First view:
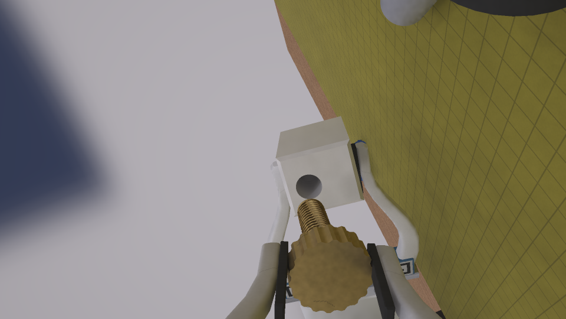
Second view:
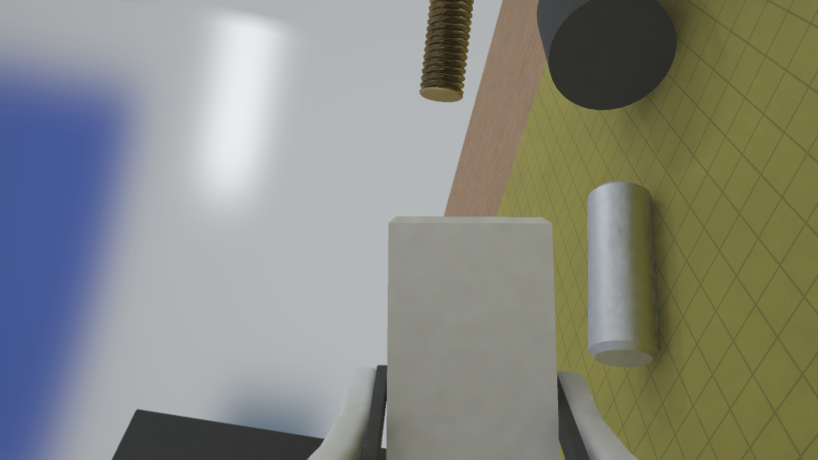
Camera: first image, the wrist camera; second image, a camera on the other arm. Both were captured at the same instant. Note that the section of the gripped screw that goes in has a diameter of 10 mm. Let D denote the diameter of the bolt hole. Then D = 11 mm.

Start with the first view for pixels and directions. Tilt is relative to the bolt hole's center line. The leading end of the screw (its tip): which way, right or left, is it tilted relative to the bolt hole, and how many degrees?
Left, 7°
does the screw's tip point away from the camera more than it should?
no
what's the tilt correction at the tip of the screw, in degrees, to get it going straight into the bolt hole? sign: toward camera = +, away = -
-4°
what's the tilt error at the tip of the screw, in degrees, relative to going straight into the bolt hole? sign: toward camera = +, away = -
+4°
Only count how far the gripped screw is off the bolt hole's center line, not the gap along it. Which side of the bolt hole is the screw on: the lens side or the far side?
the lens side
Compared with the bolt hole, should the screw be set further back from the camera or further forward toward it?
Further back
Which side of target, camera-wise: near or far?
Near.
